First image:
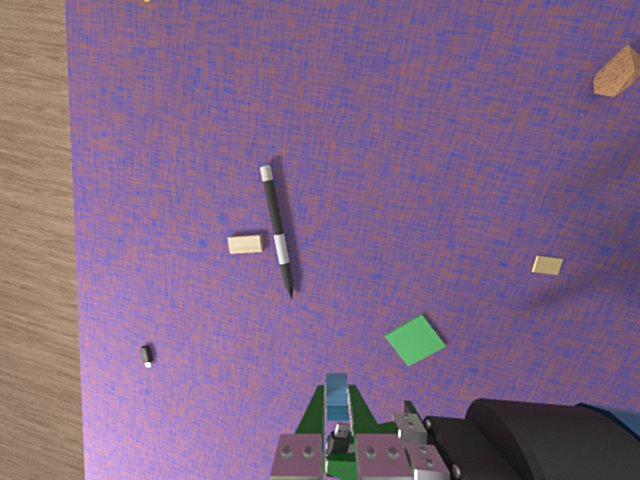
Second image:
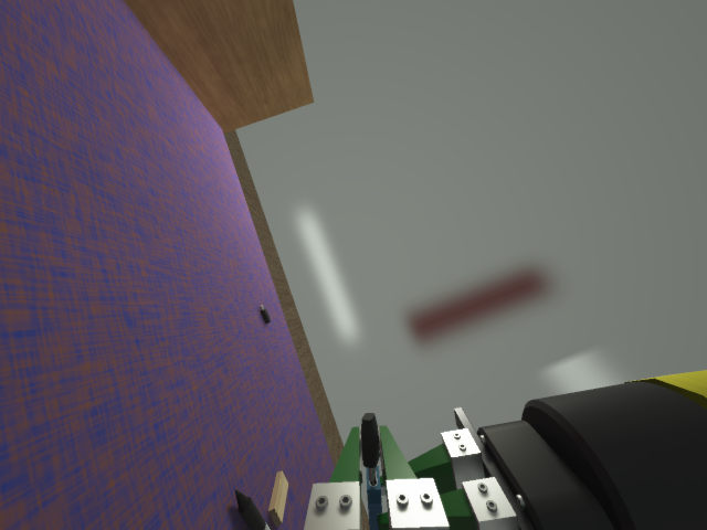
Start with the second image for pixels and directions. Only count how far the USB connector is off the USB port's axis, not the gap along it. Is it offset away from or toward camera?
Toward
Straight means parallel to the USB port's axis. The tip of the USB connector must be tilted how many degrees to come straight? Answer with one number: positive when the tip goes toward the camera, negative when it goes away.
-18°
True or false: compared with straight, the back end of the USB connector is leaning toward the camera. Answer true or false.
false
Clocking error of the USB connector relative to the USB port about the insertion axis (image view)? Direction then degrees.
CW 15 deg
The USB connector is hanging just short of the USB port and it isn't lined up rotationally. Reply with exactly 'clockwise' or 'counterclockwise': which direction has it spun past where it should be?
clockwise
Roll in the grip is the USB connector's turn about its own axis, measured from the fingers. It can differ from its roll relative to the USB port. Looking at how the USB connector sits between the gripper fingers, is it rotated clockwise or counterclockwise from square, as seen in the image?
Clockwise
